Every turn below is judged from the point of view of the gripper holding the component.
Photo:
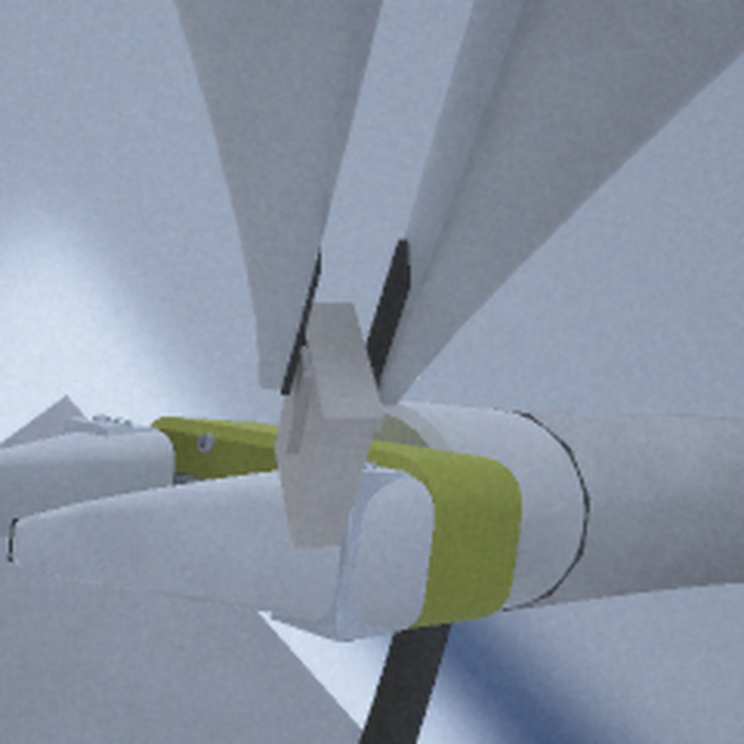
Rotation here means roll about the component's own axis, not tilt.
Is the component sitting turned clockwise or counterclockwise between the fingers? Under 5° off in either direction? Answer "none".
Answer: counterclockwise
